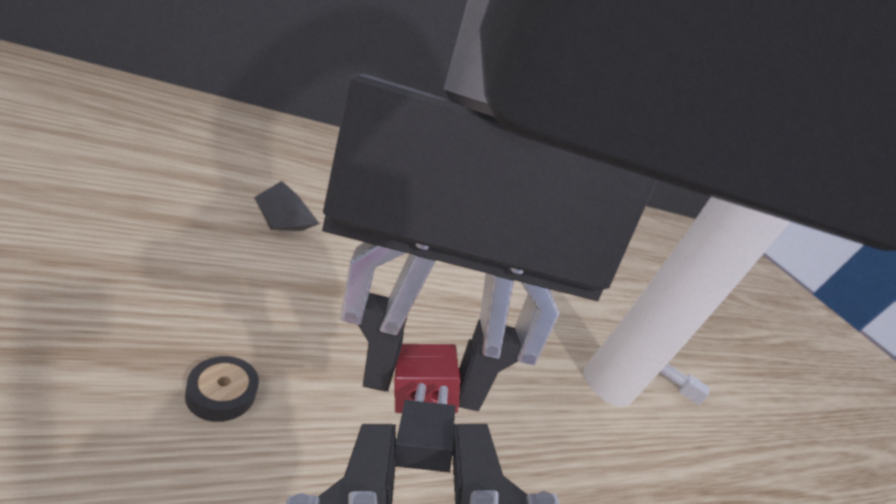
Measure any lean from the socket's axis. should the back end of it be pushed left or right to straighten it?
right
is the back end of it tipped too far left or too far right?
left
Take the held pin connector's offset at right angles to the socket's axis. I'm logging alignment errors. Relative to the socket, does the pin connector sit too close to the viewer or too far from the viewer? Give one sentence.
It sits too close to the viewer.
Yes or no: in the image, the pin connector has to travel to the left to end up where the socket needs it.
Yes
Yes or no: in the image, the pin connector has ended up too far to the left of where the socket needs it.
No
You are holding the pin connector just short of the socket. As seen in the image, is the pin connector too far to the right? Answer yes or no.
Yes
